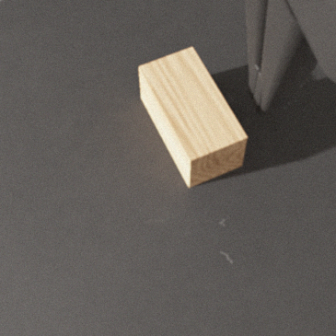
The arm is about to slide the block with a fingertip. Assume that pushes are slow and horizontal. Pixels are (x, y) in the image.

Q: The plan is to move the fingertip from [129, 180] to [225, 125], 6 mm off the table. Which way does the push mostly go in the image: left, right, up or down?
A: right

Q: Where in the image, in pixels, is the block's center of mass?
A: [190, 116]

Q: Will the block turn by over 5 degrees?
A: Yes
